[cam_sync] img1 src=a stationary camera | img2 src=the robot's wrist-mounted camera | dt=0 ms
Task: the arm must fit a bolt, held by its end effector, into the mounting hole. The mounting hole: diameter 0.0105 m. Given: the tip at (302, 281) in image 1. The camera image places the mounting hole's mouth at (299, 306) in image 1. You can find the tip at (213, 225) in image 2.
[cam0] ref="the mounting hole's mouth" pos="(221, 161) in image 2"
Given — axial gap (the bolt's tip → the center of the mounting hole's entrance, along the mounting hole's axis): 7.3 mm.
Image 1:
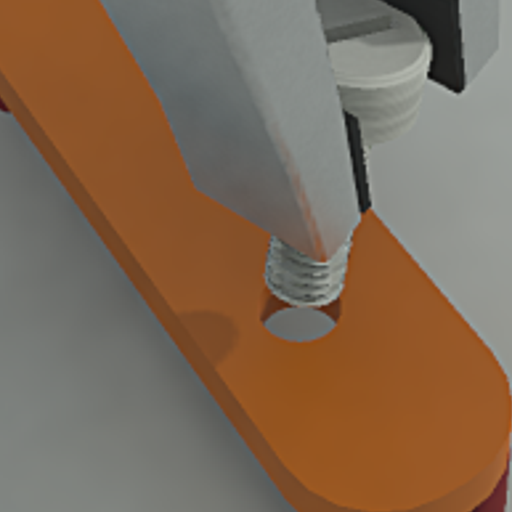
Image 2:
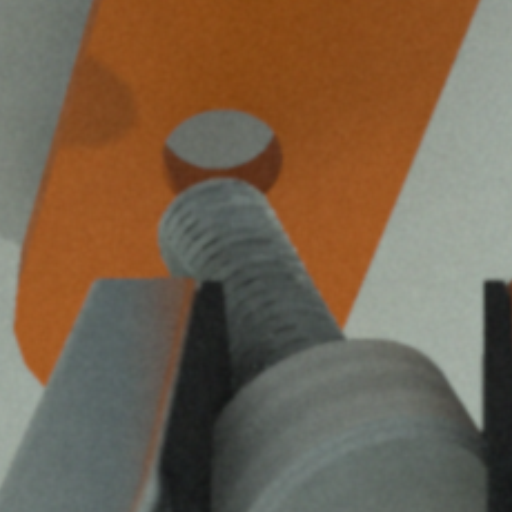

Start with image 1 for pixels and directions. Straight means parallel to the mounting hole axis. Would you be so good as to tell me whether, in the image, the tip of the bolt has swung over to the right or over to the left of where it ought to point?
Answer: It has swung 9° over to the left.
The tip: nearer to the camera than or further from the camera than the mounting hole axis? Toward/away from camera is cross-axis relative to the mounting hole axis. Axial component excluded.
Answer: nearer
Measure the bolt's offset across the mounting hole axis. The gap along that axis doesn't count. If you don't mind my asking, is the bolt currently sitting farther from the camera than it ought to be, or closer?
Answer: closer
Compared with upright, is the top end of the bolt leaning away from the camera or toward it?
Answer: away
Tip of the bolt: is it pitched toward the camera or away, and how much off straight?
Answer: Toward, 11°
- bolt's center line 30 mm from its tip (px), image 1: (341, 83)
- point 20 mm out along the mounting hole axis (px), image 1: (298, 202)
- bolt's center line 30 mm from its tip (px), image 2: (337, 463)
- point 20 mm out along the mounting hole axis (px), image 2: (233, 304)
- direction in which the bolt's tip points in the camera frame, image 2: [-0.39, -0.49, 0.78]
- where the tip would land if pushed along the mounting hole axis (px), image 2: (209, 176)
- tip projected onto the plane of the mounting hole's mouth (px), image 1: (303, 318)
